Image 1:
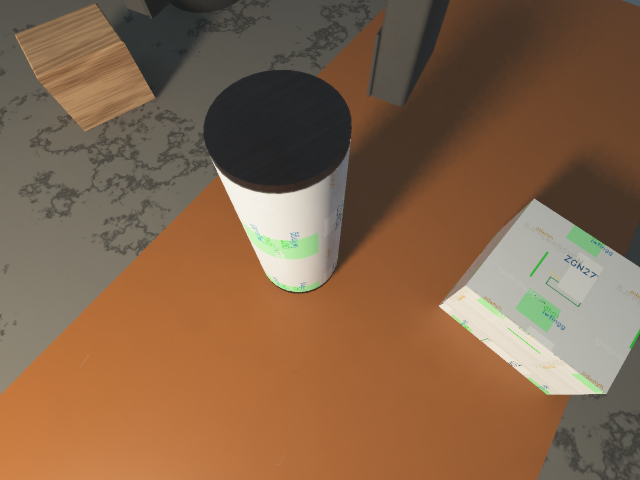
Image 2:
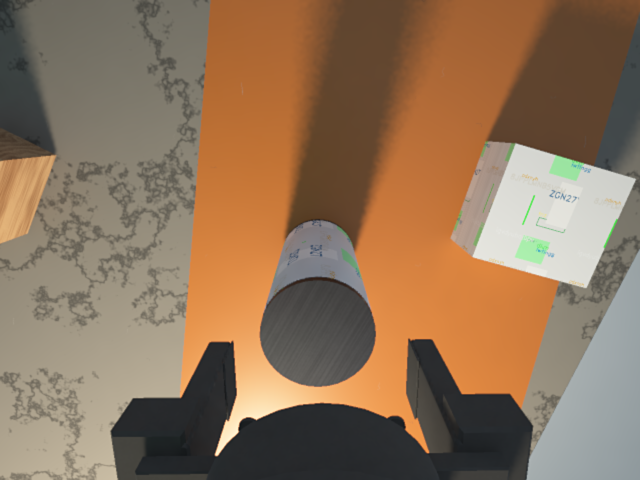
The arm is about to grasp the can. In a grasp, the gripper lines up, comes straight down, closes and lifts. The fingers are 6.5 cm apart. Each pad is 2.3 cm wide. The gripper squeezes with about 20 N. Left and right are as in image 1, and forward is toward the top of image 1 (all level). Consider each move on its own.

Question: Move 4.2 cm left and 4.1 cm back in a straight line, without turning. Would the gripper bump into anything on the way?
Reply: No.

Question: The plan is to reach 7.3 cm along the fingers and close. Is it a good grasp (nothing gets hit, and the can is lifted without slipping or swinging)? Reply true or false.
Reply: true

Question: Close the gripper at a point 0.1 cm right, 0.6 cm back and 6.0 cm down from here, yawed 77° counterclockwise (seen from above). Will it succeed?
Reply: Yes.

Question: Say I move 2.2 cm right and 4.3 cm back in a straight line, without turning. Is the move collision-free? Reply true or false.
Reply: true

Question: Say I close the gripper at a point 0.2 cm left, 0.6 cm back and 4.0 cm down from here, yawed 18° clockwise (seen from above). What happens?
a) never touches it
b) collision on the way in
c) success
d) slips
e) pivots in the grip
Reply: c

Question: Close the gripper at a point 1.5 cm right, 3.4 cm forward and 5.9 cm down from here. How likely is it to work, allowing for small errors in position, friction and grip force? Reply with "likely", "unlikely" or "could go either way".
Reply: unlikely

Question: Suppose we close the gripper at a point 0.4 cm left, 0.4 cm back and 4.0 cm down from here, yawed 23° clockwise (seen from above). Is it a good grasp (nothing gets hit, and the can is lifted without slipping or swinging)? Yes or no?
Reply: Yes

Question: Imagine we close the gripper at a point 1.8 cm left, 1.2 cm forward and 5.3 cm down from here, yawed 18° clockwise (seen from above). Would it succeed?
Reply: No

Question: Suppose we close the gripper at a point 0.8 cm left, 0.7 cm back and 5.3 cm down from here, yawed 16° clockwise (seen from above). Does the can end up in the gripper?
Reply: Yes.

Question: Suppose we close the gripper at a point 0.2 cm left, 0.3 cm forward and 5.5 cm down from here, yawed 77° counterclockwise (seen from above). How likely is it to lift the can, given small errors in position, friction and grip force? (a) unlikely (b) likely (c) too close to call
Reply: c

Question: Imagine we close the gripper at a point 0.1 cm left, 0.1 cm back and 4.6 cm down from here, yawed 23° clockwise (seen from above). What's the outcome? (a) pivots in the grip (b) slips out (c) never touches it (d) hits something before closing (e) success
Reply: e
